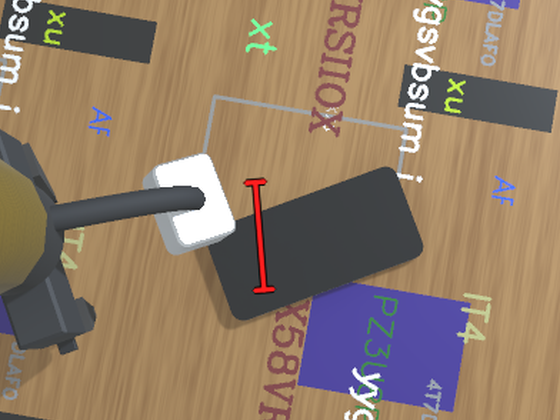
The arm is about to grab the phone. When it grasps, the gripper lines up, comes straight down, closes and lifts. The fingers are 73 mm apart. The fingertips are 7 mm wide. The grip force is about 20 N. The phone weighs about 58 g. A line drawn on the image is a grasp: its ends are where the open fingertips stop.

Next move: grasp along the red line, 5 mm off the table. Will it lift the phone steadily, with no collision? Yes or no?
No
